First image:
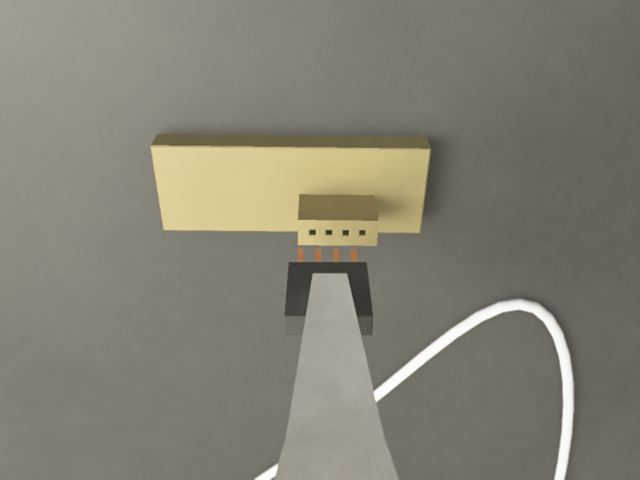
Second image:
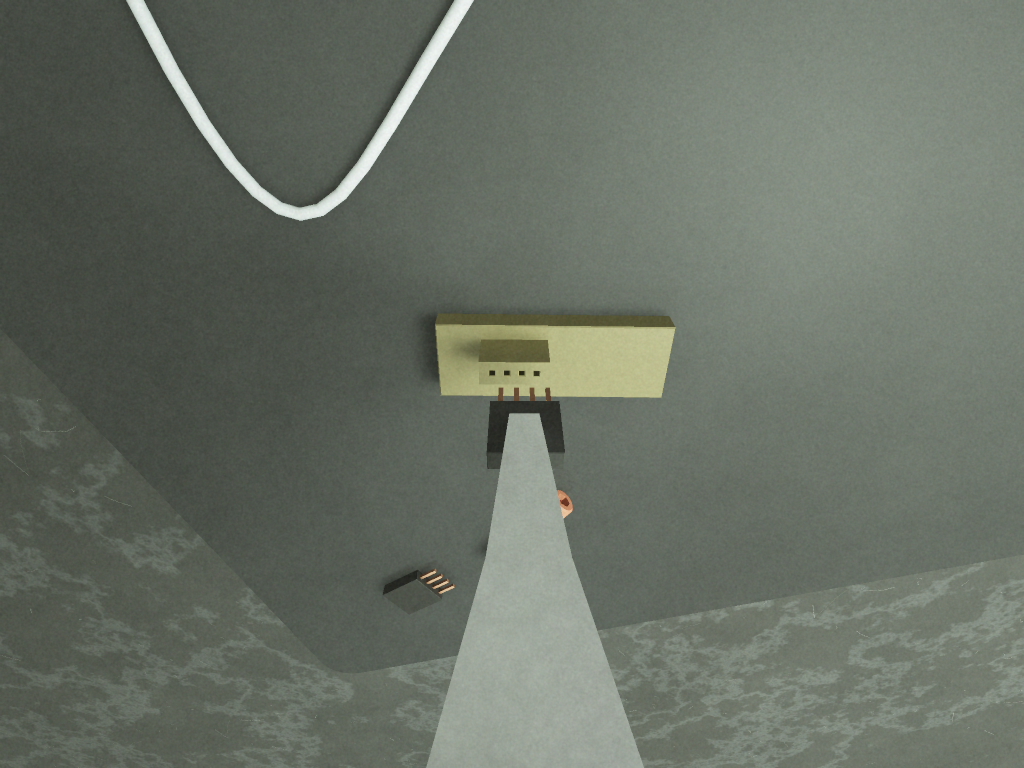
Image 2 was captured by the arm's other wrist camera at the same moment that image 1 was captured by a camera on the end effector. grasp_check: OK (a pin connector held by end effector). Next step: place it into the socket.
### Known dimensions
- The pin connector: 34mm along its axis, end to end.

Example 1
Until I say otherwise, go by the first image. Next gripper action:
Move the pin connector 3 mm right. Then push it straight in.
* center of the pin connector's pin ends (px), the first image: x=327, y=250
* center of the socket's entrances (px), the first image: x=337, y=233
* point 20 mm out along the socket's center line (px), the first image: x=339, y=272
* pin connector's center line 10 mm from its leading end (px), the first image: x=327, y=270
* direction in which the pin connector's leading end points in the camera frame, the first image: [0.00, -0.53, 0.85]
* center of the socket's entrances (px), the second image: x=514, y=373
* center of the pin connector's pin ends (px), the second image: x=524, y=389
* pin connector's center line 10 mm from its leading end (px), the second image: x=524, y=408
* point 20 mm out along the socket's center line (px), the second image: x=514, y=408
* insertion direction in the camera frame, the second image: [0.00, -0.55, 0.83]
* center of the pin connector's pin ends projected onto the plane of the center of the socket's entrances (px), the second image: x=523, y=373
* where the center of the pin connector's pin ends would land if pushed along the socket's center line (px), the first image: x=326, y=232
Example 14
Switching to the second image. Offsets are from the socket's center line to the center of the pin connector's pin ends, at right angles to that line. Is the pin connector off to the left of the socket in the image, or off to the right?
It's off to the right.
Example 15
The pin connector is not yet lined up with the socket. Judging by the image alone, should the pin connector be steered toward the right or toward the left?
Toward the left
